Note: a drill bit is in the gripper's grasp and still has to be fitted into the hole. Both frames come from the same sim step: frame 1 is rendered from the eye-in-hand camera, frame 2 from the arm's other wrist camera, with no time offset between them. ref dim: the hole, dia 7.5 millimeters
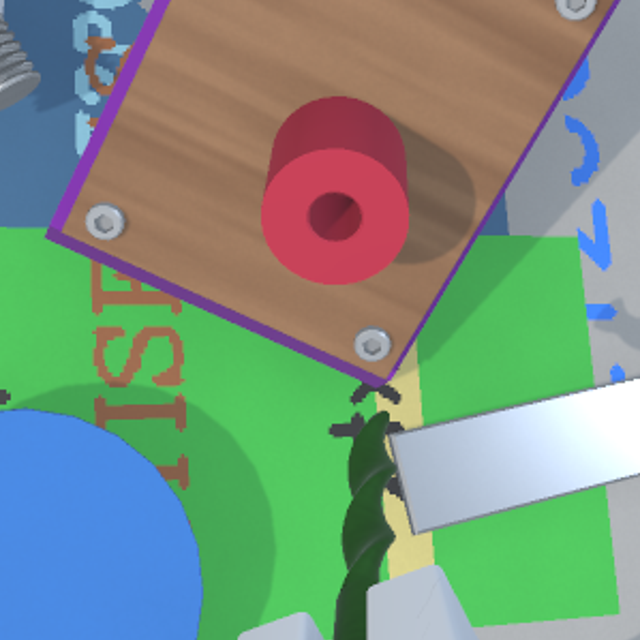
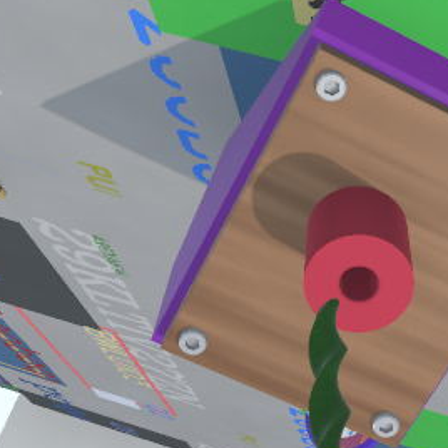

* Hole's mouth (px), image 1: (335, 218)
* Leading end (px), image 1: (374, 428)
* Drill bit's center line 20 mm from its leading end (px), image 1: (370, 512)
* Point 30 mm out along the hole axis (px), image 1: (329, 314)
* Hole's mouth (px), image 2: (358, 284)
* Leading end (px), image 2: (327, 312)
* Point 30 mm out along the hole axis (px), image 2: (361, 370)
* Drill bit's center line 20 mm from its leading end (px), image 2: (329, 390)
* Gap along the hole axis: 34.5 mm
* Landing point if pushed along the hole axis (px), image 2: (329, 219)
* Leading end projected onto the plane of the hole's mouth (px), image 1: (374, 304)
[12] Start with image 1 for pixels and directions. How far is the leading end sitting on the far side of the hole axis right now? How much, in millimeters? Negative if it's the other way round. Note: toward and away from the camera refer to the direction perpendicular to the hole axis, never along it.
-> 13.6
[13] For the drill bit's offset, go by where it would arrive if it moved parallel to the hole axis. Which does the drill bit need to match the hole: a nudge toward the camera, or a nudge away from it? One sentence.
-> It needs a nudge toward the camera.
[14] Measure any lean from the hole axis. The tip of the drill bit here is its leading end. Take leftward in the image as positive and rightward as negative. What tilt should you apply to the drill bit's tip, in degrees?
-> 2°
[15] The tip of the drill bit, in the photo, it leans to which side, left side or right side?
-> right
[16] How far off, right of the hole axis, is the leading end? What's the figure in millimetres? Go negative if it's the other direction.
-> 6.0
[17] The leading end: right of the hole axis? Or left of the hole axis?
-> Right
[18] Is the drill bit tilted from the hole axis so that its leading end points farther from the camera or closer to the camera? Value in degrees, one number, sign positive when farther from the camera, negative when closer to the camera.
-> 4
